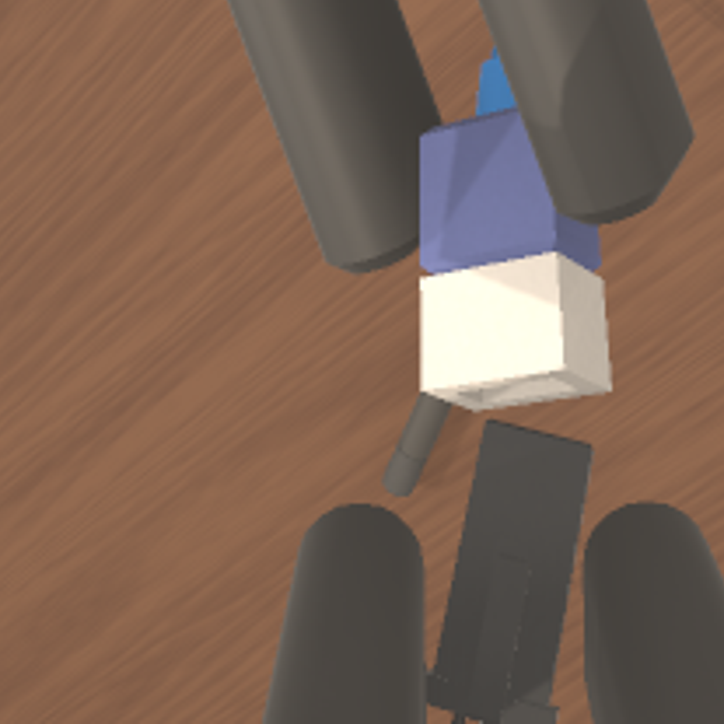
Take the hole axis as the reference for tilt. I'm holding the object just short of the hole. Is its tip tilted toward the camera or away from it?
Toward the camera.

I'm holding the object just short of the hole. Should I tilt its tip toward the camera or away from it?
Away from the camera.

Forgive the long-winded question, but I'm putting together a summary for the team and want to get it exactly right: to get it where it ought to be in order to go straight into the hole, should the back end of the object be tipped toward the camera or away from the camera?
Toward

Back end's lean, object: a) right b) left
b

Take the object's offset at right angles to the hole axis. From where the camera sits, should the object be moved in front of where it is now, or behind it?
in front

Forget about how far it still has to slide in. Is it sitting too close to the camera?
No

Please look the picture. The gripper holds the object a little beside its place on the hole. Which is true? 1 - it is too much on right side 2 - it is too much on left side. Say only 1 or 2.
1

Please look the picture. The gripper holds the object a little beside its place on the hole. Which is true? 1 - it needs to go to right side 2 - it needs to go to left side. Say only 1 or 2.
2

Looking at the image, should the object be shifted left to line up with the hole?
Yes
